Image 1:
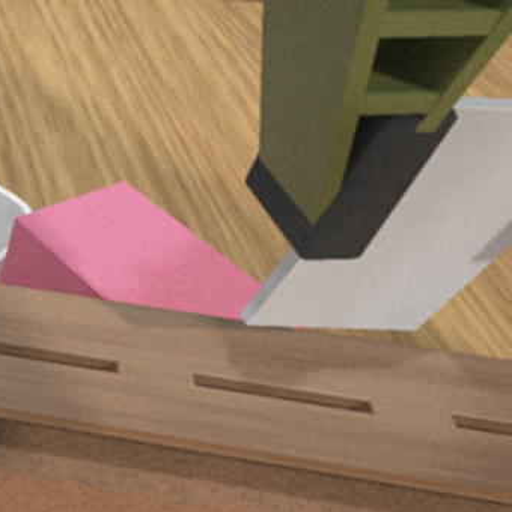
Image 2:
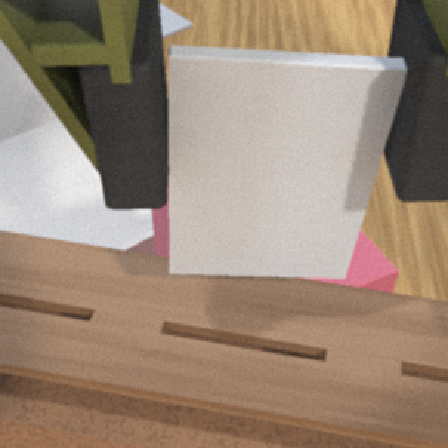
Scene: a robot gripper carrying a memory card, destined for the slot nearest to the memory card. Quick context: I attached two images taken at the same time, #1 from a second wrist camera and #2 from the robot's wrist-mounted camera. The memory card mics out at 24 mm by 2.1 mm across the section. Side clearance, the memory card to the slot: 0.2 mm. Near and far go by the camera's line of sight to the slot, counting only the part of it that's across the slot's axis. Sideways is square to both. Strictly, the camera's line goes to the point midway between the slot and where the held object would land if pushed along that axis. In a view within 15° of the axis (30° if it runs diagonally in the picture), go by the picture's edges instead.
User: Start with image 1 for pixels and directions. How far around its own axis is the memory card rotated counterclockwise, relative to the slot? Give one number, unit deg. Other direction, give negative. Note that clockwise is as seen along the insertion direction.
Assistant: 13

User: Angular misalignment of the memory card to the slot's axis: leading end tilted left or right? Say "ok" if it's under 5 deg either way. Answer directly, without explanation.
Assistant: ok

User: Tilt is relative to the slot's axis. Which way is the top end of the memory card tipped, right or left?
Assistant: It's tipped right.

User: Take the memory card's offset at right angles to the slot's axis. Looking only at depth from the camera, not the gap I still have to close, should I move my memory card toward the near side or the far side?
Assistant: Toward the near side.

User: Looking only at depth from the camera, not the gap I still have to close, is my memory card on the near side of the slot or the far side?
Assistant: It's on the far side.

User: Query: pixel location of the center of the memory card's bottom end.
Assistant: [327, 322]

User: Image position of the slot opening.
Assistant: [281, 392]

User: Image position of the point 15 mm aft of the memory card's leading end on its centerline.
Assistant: [408, 237]

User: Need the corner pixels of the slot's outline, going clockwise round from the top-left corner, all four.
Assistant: [193, 372], [369, 399], [374, 413], [195, 384]

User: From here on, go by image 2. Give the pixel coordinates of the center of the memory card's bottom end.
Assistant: [257, 271]

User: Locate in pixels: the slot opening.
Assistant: [243, 340]

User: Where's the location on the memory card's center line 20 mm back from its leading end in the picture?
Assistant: [274, 153]

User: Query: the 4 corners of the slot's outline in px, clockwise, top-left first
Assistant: [164, 320], [326, 347], [324, 360], [160, 332]

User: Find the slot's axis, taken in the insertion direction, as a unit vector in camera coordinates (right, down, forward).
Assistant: [-0.02, 0.64, 0.77]

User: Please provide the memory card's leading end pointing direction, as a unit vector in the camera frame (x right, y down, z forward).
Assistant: [-0.08, 0.61, 0.79]

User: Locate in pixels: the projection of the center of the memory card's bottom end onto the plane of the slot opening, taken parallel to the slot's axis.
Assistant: [254, 324]

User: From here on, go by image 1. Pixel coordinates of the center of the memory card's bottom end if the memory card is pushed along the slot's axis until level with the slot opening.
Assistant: [284, 376]
